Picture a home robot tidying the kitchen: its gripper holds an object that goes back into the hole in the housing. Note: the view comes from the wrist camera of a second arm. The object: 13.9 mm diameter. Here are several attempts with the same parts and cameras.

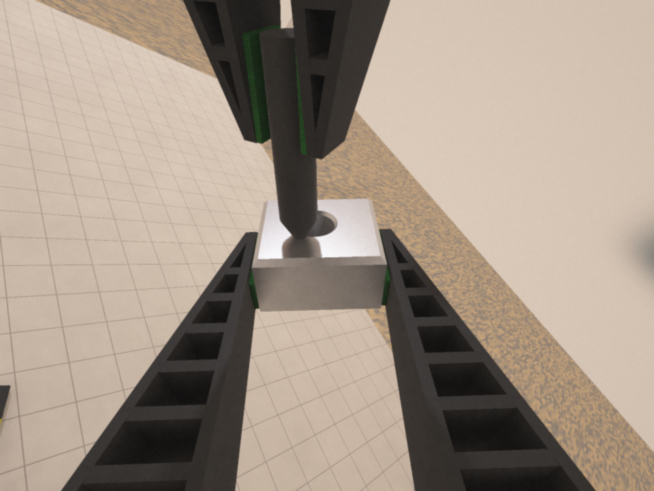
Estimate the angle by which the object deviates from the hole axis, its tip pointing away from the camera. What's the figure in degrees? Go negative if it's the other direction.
0
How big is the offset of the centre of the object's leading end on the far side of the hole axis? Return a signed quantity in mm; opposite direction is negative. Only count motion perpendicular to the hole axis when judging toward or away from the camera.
-7.4
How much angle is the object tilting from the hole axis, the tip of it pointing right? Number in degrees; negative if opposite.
0

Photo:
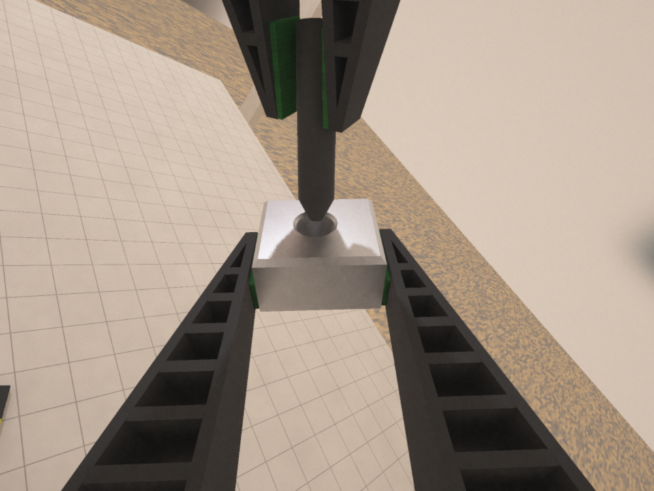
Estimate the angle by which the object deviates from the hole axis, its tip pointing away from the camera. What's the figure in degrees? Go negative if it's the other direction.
-18
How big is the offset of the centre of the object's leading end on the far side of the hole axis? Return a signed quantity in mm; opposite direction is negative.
0.2
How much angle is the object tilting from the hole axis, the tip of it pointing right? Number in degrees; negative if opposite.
-2

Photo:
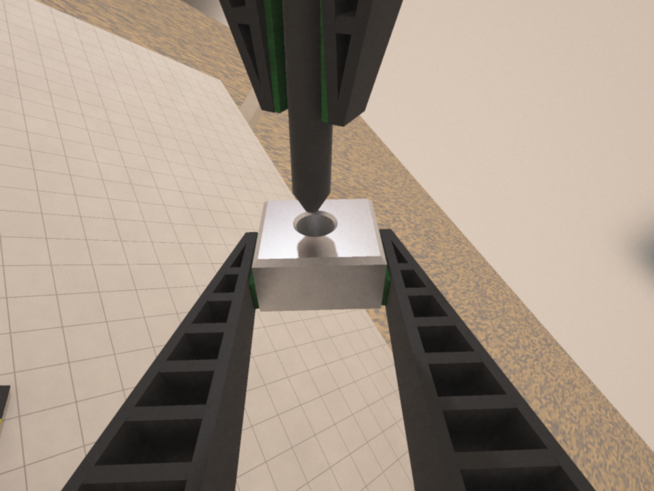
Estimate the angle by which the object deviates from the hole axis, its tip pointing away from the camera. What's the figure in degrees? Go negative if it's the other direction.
2
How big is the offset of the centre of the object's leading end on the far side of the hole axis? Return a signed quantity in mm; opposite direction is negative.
-1.8
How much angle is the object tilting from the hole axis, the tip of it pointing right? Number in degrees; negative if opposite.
-1

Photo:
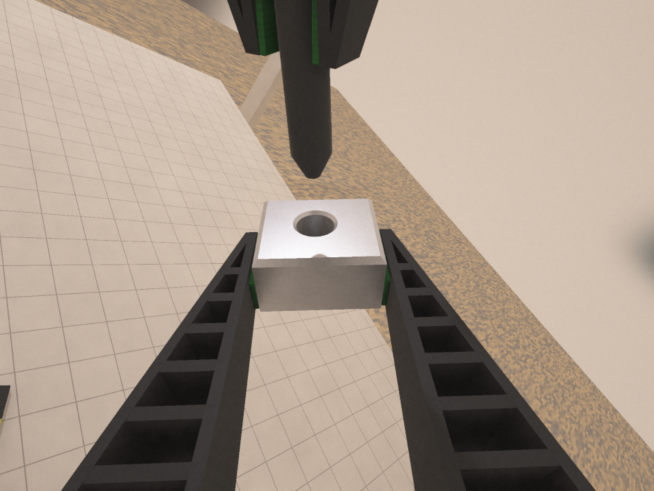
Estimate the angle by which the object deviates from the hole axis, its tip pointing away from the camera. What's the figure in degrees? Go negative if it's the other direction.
-1
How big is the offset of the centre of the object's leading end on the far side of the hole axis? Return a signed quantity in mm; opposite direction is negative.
-3.7
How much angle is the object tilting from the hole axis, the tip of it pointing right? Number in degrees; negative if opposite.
2

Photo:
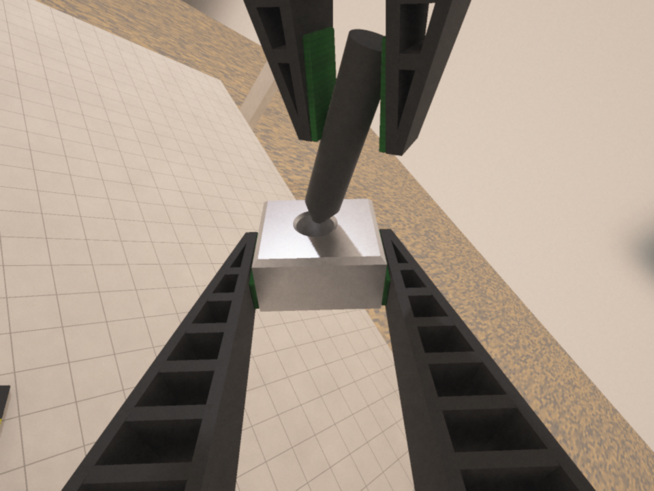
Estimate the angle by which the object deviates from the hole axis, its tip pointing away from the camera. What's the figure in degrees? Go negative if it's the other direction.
9
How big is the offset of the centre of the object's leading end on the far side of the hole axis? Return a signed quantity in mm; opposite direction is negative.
1.7
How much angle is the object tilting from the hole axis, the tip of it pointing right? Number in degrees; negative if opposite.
-14

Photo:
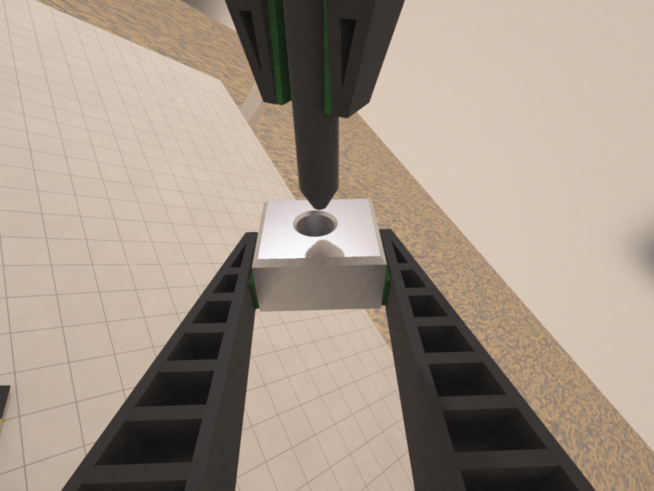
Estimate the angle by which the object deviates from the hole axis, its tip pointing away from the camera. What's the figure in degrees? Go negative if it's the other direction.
2
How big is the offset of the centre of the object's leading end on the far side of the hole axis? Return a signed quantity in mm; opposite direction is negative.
-4.7
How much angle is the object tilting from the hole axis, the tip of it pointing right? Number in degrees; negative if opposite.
1

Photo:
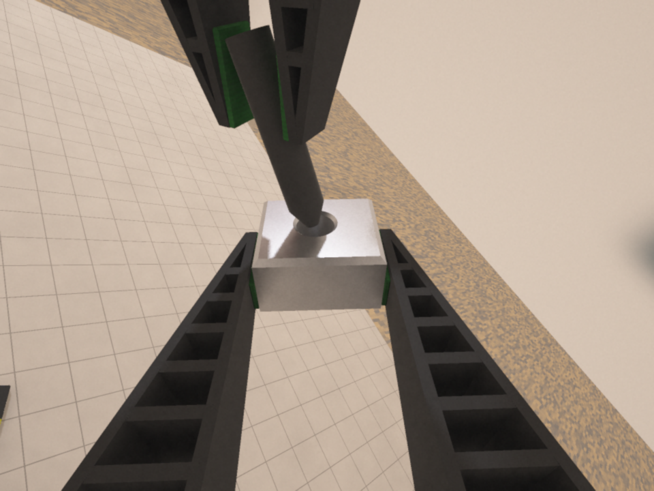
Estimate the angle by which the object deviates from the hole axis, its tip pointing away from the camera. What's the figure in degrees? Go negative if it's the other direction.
-9
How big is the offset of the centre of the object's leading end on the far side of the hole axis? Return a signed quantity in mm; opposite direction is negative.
-1.9
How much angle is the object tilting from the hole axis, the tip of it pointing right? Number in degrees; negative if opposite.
15

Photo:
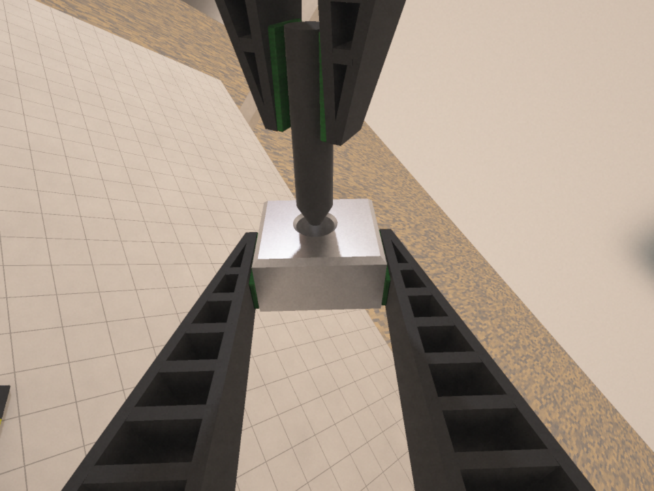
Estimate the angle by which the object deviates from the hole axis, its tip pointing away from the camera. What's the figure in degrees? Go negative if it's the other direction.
0
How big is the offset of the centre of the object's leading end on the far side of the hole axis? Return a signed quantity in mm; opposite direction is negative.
0.0
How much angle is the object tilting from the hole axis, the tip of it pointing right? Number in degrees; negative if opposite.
0
